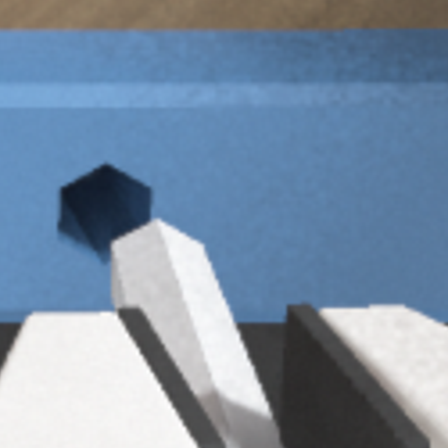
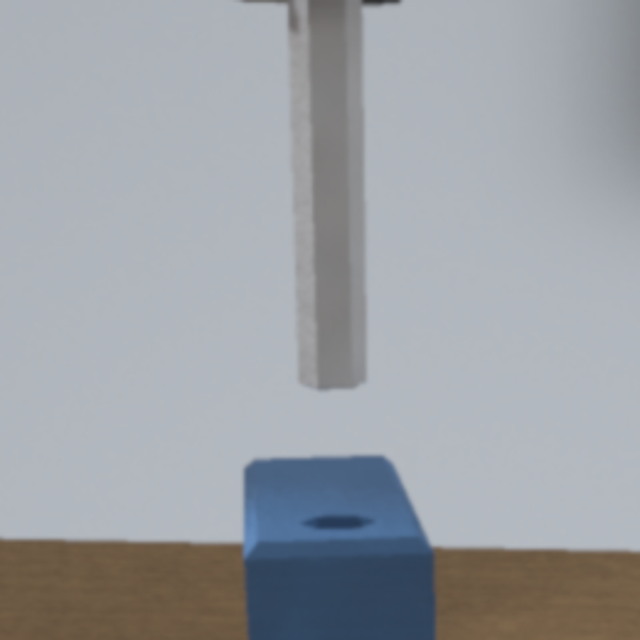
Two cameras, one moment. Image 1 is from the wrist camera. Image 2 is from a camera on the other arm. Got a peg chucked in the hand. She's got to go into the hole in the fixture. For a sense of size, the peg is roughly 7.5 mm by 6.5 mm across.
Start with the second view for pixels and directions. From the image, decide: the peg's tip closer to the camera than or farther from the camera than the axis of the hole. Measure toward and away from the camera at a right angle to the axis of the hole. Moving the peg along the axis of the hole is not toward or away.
Farther
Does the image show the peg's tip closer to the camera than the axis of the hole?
No
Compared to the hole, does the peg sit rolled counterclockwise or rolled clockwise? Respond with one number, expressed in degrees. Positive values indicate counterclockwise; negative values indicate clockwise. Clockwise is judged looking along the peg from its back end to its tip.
1
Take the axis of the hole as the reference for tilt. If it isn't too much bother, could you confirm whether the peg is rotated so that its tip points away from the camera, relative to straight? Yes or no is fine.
Yes
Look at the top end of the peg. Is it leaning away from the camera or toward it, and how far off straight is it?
Toward the camera, 6 degrees
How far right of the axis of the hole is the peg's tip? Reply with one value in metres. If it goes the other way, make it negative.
0.000
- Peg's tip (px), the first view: (155, 267)
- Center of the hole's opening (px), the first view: (104, 214)
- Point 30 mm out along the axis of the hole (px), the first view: (179, 329)
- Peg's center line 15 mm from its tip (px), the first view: (176, 332)
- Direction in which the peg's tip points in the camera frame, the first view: [0.12, -0.22, 0.97]
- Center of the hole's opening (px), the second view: (337, 522)
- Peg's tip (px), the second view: (332, 383)
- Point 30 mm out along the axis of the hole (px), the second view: (327, 241)
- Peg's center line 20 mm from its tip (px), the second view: (328, 191)
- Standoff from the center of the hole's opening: 0.015 m
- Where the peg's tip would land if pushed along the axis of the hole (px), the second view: (337, 520)
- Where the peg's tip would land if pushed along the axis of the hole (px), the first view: (120, 214)
